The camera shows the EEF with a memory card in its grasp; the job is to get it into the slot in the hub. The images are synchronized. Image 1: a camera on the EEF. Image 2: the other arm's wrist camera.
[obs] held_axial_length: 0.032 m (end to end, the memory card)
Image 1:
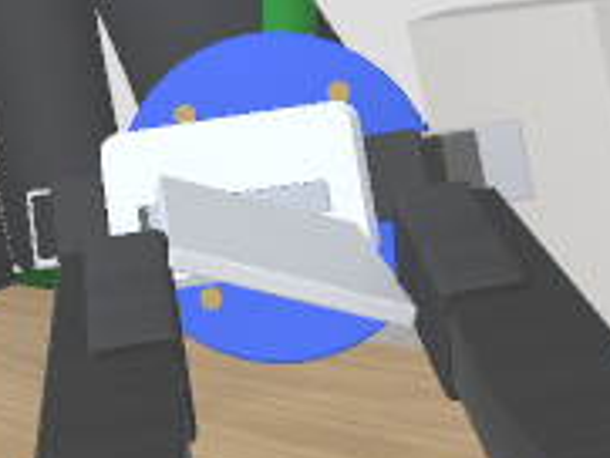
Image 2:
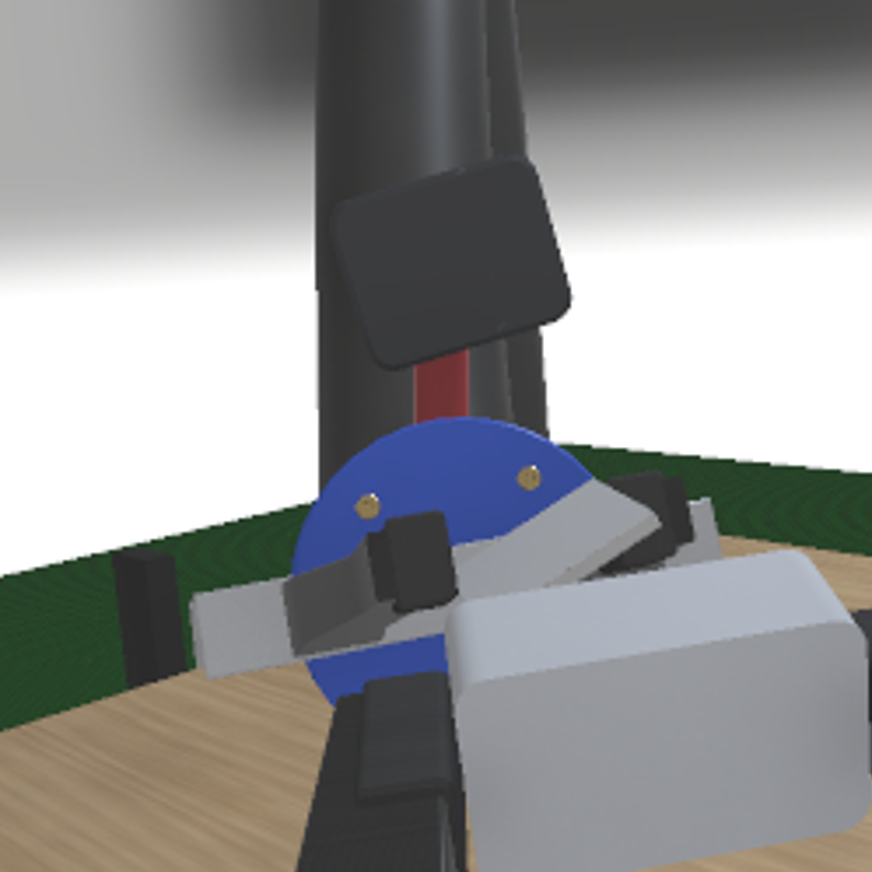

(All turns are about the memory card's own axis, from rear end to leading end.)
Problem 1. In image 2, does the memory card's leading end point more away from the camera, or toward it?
toward
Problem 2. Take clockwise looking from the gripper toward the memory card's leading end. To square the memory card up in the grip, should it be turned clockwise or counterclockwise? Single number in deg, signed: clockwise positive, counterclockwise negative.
-23
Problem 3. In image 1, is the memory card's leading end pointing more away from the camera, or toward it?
away
